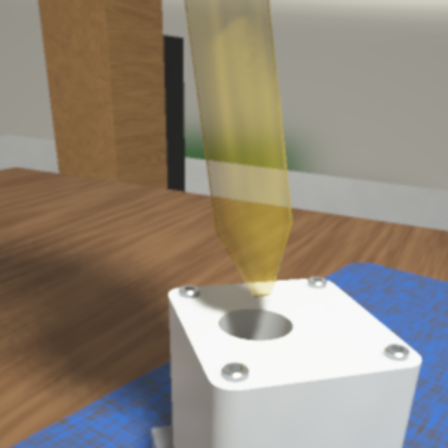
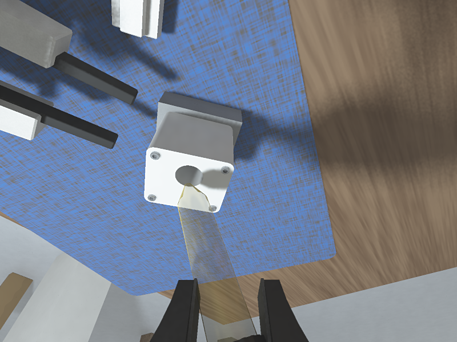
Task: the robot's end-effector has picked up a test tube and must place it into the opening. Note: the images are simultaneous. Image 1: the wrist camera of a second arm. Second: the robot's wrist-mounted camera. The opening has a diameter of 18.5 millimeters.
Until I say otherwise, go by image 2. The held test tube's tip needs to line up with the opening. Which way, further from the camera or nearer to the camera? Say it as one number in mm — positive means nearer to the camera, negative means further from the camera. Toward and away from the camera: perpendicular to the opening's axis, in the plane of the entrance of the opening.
1.4
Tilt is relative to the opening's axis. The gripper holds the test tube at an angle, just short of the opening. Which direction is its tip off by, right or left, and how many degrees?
Left, 18 degrees
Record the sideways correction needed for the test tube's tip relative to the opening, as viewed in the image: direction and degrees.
Right, 18°
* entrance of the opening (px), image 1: [255, 323]
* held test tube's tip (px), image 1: [262, 295]
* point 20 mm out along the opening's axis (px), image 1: [260, 244]
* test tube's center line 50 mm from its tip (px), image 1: [234, 68]
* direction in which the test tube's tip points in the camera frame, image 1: [0.12, 0.97, 0.23]
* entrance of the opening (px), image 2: [189, 176]
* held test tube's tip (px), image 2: [187, 185]
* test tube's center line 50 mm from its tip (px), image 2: [207, 253]
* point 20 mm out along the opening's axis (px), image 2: [184, 198]
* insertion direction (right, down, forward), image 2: [0.00, -0.63, 0.78]
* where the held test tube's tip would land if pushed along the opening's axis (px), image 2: [189, 178]
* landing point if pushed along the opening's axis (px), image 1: [260, 322]
